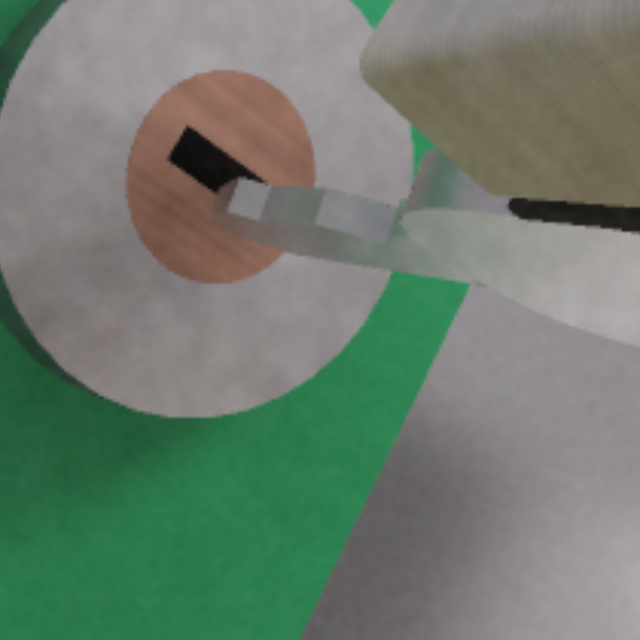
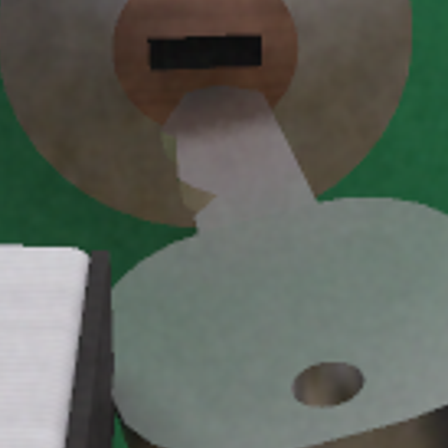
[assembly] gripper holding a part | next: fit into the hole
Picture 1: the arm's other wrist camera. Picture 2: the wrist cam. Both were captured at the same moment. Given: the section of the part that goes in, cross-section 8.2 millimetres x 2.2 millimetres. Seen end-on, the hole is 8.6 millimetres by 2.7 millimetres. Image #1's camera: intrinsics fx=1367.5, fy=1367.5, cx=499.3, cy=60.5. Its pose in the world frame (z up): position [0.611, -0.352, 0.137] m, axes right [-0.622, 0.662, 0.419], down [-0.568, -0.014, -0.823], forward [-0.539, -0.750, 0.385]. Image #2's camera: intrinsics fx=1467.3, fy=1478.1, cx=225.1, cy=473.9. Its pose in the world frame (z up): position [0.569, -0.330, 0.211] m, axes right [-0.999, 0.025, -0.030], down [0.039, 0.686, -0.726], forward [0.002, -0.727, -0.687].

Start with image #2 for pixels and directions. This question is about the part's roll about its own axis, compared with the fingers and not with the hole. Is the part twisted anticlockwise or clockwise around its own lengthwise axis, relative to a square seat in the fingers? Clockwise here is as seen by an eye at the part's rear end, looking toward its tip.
anticlockwise

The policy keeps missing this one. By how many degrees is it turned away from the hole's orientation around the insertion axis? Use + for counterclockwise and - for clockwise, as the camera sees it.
8°

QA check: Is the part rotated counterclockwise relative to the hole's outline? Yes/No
Yes

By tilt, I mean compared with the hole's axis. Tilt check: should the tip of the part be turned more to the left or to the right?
right

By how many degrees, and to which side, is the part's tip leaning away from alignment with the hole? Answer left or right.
10 degrees, left

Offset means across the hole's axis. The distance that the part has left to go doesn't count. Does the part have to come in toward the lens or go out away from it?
in

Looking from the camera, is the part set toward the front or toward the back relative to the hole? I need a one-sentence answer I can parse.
It is set toward the back.

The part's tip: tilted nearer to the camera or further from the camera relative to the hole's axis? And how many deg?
4° further

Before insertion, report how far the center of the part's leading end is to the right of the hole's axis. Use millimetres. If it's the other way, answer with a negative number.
-0.2

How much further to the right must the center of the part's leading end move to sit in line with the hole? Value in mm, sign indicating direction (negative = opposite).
0.2
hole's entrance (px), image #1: (225, 176)
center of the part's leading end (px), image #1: (226, 211)
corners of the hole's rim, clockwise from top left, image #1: (187, 124), (280, 192), (262, 226), (166, 159)
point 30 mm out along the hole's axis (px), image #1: (532, 206)
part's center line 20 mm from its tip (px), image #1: (467, 245)
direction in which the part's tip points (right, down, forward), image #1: [-0.78, -0.02, 0.62]
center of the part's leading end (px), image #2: (204, 102)
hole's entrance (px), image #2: (205, 52)
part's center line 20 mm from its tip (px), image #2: (259, 233)
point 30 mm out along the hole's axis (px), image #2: (212, 288)
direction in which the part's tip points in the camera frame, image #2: [-0.19, -0.62, 0.76]
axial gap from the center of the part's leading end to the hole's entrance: 2.9 mm
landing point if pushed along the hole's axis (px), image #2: (204, 83)
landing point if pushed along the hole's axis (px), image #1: (203, 208)

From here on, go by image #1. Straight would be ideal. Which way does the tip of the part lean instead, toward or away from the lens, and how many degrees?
Toward the lens, 10°

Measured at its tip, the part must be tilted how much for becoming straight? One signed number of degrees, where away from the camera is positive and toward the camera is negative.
+10°
